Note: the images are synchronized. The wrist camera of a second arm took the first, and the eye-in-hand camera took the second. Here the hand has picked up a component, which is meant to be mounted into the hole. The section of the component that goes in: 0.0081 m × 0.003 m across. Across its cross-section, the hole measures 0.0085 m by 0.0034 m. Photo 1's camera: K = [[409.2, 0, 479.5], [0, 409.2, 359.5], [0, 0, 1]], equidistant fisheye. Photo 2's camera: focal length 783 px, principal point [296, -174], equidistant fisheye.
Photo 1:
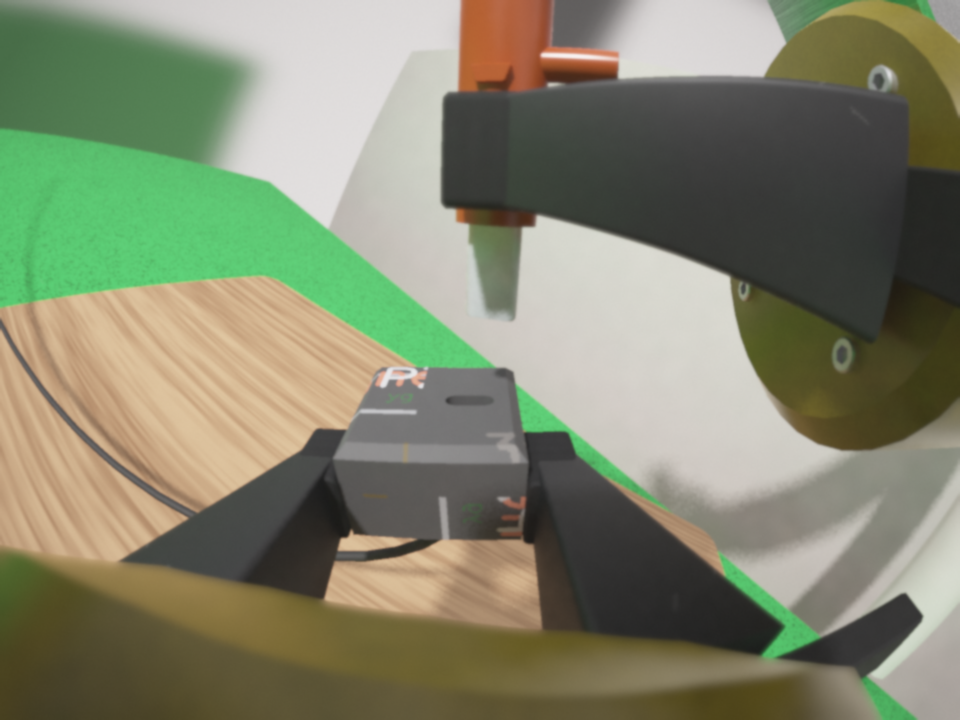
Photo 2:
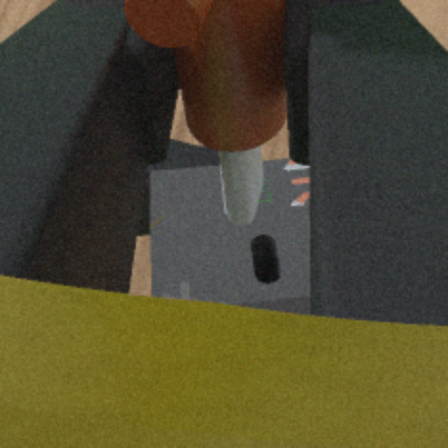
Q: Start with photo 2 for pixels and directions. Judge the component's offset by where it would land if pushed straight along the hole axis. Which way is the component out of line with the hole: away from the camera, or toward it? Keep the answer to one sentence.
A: It is out of line toward the camera.
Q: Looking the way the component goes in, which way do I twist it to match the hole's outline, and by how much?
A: Counterclockwise, 18°
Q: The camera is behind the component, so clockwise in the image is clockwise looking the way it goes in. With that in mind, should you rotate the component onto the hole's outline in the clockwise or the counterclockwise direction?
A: Rotate it in the counterclockwise direction.
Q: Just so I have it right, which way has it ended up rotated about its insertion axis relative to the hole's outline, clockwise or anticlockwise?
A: Clockwise
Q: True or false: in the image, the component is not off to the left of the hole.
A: False
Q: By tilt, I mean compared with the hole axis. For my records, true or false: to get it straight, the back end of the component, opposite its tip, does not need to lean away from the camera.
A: False
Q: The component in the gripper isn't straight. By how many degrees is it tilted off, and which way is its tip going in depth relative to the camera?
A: 3°, tip away from the camera
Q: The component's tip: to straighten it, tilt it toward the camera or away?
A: Toward, by 3°.
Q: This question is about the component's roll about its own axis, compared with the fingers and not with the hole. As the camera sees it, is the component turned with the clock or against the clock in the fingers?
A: with
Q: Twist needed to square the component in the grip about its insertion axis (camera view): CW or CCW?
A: CCW
